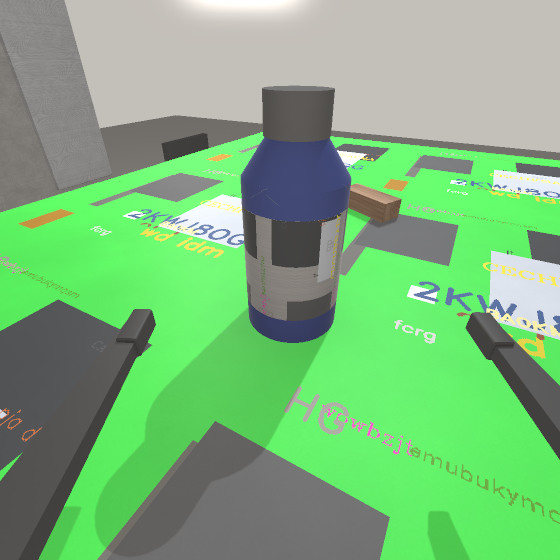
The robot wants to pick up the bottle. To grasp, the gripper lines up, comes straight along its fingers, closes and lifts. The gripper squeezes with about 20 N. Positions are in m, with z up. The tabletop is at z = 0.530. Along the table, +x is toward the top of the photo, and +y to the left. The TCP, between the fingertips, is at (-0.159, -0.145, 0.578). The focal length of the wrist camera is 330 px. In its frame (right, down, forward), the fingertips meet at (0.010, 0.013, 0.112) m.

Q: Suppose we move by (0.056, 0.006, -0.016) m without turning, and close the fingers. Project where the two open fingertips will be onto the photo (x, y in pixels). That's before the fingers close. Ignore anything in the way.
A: (184, 269) and (394, 270)

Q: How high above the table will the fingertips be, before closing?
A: 0.032 m

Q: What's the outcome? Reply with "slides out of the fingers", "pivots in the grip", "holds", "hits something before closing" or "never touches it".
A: holds

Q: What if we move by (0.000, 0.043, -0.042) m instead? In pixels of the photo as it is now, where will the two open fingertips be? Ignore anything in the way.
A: (70, 395) and (328, 398)

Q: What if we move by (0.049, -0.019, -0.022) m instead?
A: (233, 287) and (445, 289)

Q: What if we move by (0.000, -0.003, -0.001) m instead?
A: (163, 319) and (475, 322)

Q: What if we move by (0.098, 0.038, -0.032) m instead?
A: (154, 255) and (319, 256)

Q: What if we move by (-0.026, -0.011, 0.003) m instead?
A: (162, 373) and (558, 377)

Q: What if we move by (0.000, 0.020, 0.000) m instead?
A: (96, 316) and (408, 319)

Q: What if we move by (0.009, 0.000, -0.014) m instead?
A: (169, 330) and (445, 333)
